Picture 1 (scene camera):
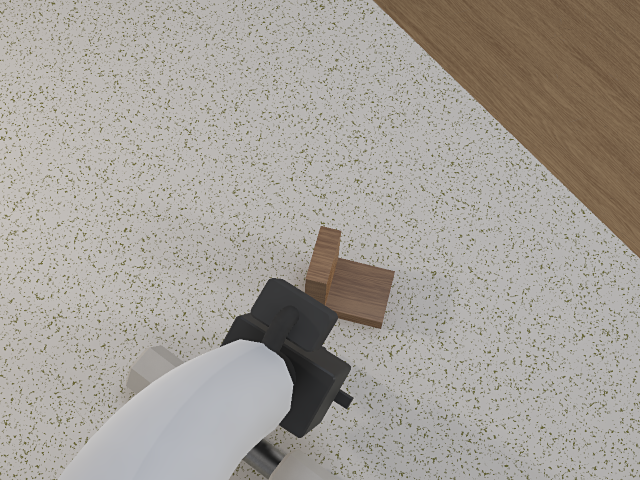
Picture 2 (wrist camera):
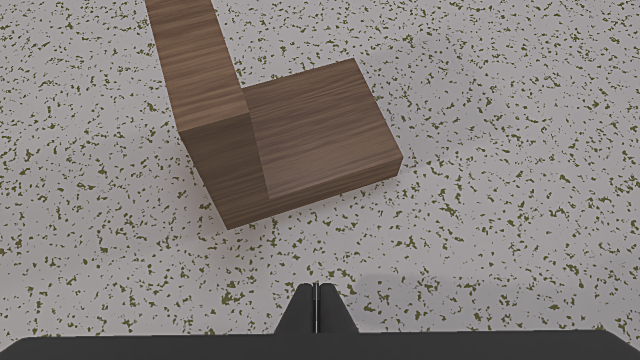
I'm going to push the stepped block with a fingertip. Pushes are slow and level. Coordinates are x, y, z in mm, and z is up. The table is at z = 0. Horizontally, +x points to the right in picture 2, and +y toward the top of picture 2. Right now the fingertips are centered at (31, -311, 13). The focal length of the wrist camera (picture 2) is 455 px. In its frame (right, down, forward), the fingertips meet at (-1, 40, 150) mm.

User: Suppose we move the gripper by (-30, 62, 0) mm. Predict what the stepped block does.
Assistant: It slides, and turns clockwise by about 30° (seen from above).

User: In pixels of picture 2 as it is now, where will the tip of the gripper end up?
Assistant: (239, 140)

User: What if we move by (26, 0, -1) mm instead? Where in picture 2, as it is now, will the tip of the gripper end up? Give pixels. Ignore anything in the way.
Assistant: (393, 303)

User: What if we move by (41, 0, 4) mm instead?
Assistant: (442, 300)
